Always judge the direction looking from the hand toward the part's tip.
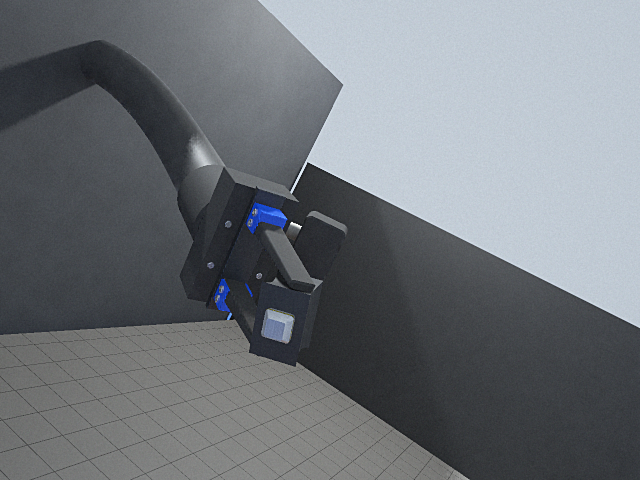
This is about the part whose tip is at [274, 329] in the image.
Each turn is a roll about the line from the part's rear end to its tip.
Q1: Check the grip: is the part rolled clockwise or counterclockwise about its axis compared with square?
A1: Clockwise
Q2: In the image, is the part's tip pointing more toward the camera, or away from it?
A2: Toward
